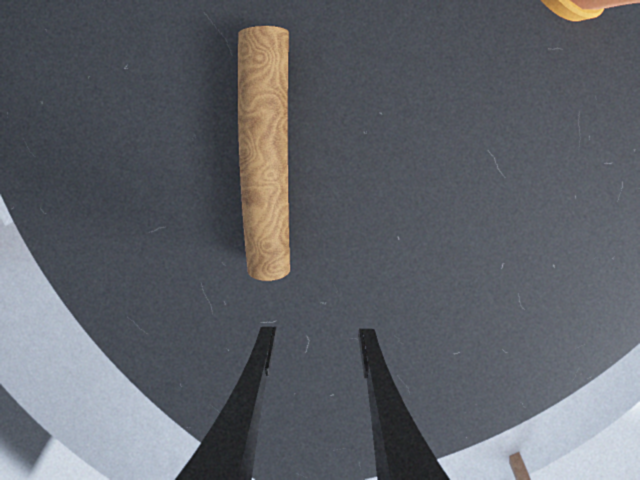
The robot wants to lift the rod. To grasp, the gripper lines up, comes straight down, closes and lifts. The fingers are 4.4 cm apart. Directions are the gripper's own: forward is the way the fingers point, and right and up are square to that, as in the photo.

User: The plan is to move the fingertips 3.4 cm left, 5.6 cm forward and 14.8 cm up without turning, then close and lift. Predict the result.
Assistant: It's held firmly, and lifts cleanly.
